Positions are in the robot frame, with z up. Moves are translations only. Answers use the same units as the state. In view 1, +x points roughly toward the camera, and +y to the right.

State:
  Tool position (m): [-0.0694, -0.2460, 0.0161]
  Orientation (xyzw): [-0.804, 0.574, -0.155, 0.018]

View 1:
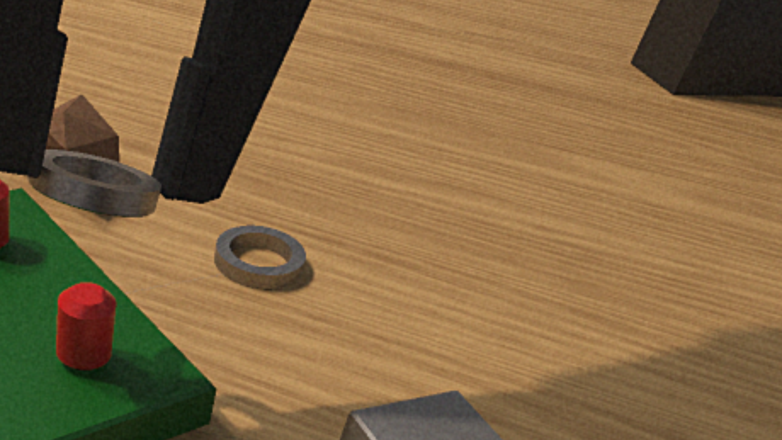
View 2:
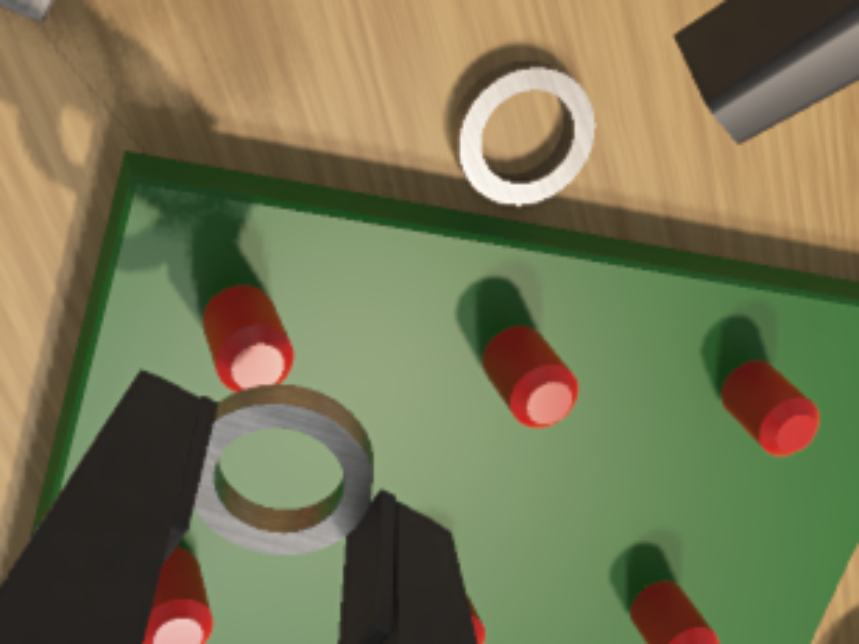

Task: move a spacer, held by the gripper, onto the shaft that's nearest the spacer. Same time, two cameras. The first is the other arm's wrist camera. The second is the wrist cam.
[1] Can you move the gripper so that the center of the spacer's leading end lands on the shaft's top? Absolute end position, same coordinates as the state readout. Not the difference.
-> [-0.0679, -0.2455, -0.0042]
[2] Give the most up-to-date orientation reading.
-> [-0.804, 0.574, -0.155, 0.018]
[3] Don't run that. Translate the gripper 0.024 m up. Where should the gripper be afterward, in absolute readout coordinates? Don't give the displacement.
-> [-0.0694, -0.2460, 0.0401]
